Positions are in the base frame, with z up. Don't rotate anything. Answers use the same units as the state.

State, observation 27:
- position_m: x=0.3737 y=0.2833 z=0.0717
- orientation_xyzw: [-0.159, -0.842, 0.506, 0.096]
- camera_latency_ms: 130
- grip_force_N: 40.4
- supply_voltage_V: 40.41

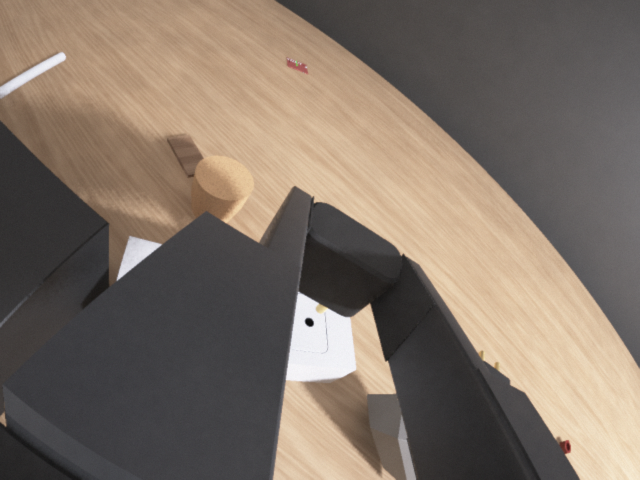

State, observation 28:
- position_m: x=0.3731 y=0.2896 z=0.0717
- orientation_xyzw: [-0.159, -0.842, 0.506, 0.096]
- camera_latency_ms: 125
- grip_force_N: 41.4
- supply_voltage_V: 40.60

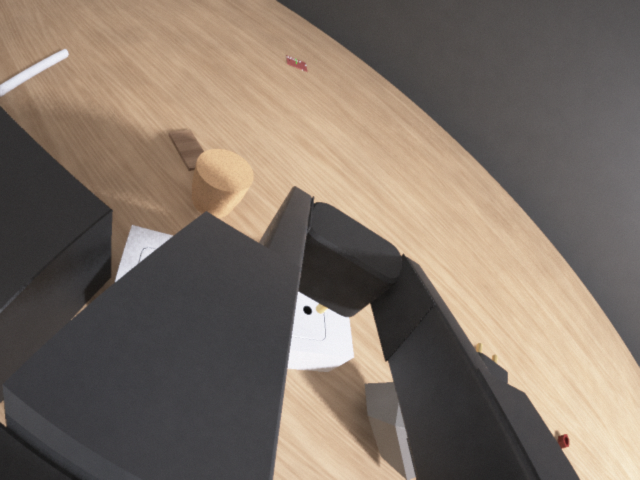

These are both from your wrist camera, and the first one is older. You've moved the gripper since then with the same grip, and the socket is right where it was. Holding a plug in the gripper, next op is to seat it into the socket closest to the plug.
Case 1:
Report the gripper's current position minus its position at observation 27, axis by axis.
x=-0.0006 y=0.0063 z=0.0000

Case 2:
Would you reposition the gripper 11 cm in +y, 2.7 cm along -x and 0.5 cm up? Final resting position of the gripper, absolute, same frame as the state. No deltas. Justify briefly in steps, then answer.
Now at x=0.3731 y=0.2896 z=0.0717
Move by x=-0.0270 y=0.1100 z=0.0050
x: 0.3731 - 0.0270 = 0.3461
y: 0.2896 + 0.1100 = 0.3996
z: 0.0717 + 0.0050 = 0.0767
=> x=0.3461 y=0.3996 z=0.0767

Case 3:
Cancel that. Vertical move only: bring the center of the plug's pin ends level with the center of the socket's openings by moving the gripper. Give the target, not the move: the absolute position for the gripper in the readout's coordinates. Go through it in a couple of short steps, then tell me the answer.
Now at x=0.3731 y=0.2896 z=0.0717
Move by x=0.0000 y=0.0000 z=-0.0125
x: 0.3731 + 0.0000 = 0.3731
y: 0.2896 + 0.0000 = 0.2896
z: 0.0717 - 0.0125 = 0.0592
=> x=0.3731 y=0.2896 z=0.0592
